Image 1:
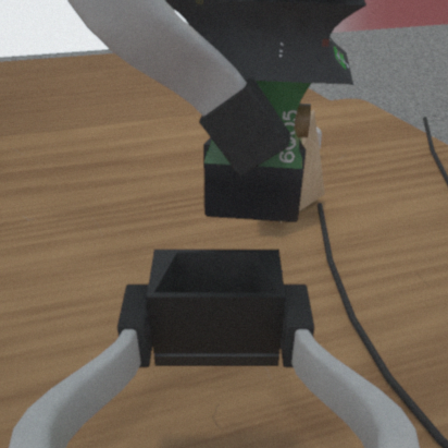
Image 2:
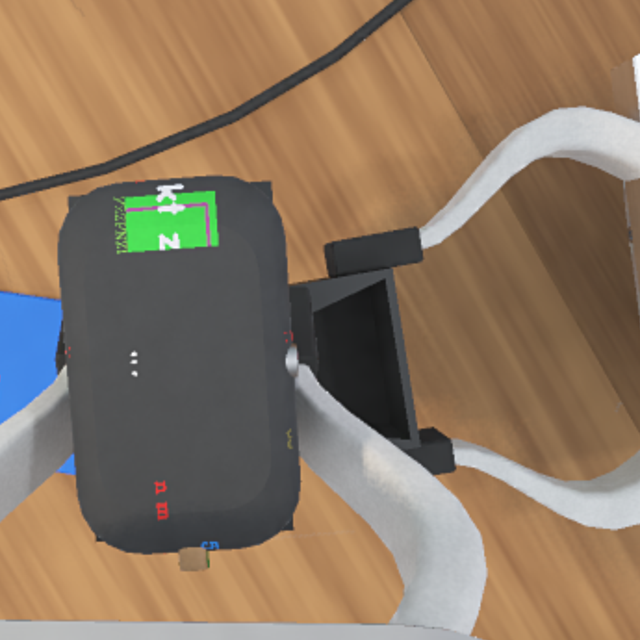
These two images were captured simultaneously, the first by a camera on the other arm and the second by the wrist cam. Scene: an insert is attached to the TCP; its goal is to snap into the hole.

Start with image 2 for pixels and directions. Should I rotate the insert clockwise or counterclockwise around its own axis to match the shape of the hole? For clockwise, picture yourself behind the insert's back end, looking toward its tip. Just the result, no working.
Counterclockwise
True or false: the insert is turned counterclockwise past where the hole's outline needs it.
False
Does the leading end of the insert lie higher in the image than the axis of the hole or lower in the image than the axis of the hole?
Higher
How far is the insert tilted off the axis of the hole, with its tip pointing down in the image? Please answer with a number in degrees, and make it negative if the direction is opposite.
0
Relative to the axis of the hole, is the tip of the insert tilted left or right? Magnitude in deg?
1° right
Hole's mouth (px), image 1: (216, 271)
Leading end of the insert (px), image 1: (252, 208)
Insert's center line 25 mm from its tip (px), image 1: (256, 137)
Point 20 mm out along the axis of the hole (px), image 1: (215, 214)
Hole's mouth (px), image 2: (353, 367)
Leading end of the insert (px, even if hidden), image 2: (197, 339)
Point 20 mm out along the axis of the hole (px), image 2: (369, 377)
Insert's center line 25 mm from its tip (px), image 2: (192, 347)
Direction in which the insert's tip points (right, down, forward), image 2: [0.04, -0.09, 1.00]
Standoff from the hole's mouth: 2.4 mm
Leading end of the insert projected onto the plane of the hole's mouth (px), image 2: (197, 339)
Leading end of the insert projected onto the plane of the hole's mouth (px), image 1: (252, 214)
